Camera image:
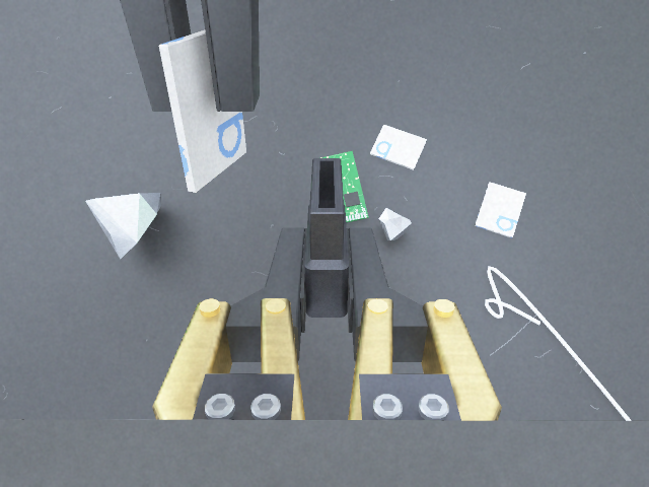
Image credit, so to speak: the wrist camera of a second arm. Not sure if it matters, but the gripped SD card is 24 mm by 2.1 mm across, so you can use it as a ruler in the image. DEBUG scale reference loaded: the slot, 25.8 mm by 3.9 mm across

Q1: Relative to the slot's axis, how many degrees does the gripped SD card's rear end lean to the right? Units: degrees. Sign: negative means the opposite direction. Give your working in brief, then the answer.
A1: Leading end at x=219, y=170
30 mm back along its center line: x=200, y=43
If it were straight, that would be at x=200, y=43
The difference has a component of 0.0 px to the left
At about 4.77 px/mm, that's 0.0 / 4.77 = 0.0 mm
Its rear end leans asin(0.0 / 30) = 0° that way
Final answer: 0
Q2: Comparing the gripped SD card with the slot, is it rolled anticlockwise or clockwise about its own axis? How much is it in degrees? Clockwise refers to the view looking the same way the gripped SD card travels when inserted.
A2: Clockwise, 21 deg
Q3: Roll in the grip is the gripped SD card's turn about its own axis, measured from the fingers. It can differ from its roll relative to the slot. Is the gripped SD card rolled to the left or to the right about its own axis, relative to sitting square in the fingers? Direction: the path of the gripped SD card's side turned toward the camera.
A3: Left
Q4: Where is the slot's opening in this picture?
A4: x=326, y=182
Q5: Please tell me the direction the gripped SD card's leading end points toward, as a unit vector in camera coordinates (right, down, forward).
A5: [0.00, 0.82, 0.58]
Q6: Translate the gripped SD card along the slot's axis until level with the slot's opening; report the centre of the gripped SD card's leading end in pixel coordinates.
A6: x=221, y=185
